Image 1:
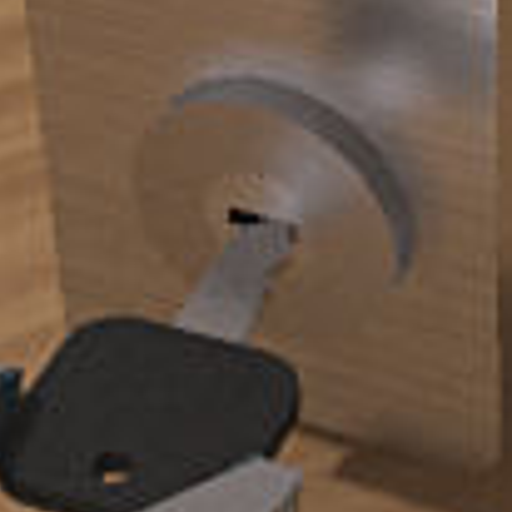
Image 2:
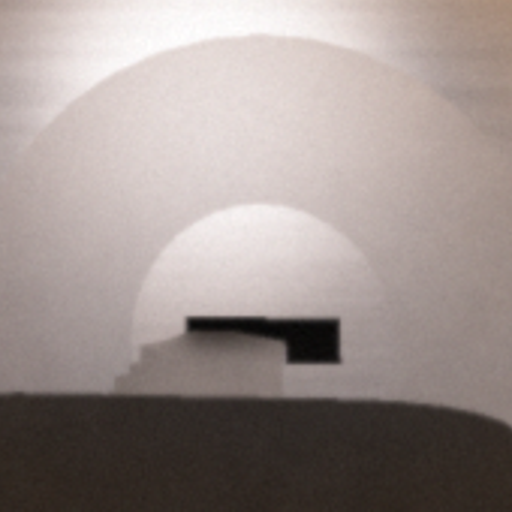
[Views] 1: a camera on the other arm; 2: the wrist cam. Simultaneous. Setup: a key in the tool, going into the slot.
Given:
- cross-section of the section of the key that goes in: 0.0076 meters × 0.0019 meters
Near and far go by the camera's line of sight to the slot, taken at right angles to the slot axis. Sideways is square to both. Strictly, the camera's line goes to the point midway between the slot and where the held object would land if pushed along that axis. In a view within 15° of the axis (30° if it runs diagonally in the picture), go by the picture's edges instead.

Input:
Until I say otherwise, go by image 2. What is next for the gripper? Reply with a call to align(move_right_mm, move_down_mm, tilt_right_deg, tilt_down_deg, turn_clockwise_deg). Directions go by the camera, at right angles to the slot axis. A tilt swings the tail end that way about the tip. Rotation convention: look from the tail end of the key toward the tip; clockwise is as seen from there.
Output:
align(2.6, -0.5, 3, -1, 0)
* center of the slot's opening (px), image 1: (261, 223)
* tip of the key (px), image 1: (282, 227)
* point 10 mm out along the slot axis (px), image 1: (218, 281)
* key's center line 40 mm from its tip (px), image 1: (112, 479)
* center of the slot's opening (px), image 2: (262, 340)
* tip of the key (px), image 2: (212, 350)
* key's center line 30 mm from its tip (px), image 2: (166, 497)
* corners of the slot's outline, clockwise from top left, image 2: (184, 316), (340, 317), (341, 364), (184, 362)
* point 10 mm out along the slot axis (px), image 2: (268, 369)
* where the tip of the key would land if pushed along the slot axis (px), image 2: (212, 349)
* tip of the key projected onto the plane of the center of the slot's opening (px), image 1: (283, 226)
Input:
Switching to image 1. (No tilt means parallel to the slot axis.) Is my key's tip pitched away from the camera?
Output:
Yes.
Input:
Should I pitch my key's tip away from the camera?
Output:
No.
